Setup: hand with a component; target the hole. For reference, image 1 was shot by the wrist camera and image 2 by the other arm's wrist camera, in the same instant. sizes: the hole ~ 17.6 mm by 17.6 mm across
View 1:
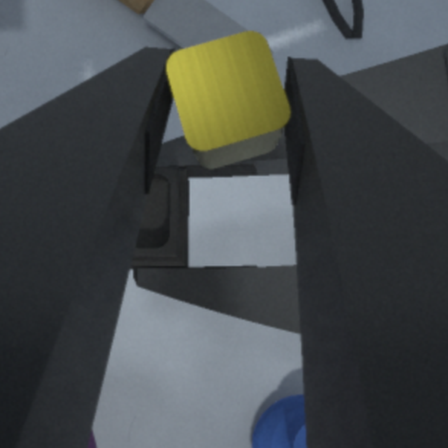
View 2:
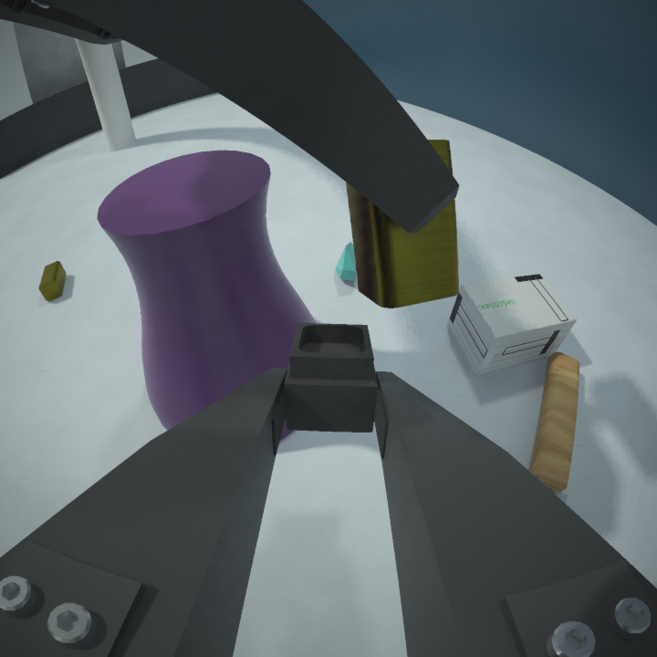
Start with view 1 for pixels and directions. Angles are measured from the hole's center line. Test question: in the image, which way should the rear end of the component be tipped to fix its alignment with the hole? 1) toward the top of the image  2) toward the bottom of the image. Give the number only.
1
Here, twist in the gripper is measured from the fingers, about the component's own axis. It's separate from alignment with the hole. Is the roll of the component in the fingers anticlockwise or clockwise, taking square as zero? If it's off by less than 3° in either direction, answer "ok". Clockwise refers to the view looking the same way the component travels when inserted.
Anticlockwise
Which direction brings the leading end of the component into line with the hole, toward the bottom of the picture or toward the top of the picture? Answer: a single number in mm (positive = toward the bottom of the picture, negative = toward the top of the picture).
14.6
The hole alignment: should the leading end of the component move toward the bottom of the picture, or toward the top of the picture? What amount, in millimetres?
14.6 mm down
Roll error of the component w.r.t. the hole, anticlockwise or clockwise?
Anticlockwise
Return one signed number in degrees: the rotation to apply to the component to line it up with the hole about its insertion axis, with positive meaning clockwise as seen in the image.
16
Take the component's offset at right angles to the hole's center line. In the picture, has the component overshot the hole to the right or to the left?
It has overshot to the right.
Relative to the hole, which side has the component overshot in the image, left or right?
Right
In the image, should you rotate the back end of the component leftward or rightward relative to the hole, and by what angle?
Rightward, 2°
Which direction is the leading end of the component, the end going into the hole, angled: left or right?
right
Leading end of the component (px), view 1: (229, 121)
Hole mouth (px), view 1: (131, 210)
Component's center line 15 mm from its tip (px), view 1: (228, 106)
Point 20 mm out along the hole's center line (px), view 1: (117, 192)
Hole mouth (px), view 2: (332, 338)
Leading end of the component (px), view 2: (406, 290)
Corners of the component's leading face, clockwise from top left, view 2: (354, 288), (423, 276), (464, 294), (384, 310)
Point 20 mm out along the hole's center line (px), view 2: (334, 267)
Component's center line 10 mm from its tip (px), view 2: (403, 241)
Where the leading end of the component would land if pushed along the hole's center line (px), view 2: (396, 381)
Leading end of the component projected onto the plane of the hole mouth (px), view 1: (227, 150)
